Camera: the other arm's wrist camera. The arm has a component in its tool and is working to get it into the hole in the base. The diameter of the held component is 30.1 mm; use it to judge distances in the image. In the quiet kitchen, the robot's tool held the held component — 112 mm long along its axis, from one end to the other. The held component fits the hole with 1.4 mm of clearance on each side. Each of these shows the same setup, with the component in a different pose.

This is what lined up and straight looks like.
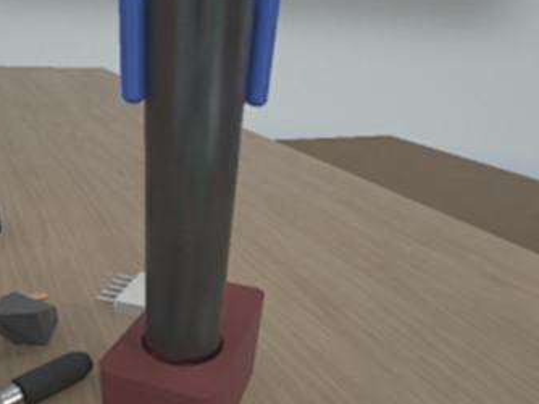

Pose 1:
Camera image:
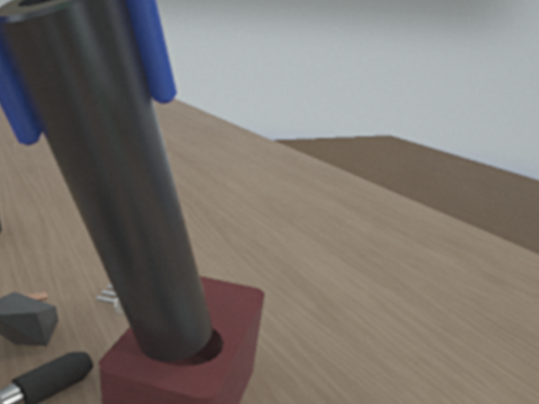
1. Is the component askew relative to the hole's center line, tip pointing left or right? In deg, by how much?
15° right
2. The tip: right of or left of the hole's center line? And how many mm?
3.3 mm left

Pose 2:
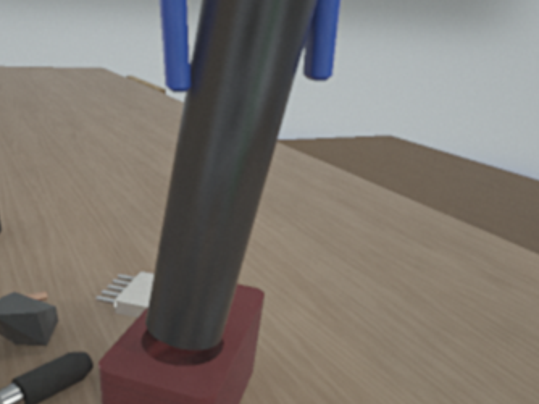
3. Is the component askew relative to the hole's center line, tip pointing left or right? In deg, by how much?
8° left
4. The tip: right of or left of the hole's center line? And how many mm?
0.4 mm right

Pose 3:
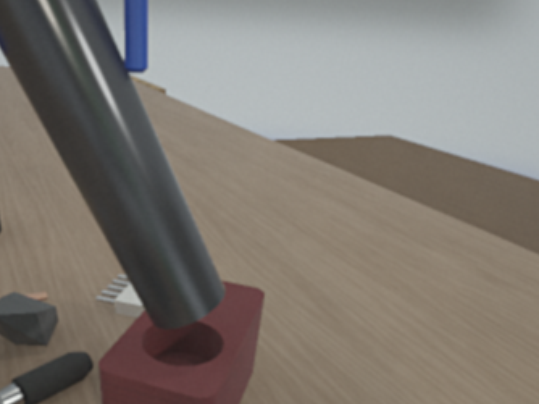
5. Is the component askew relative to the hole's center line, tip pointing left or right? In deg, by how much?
27° right
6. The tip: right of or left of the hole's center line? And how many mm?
1.3 mm right
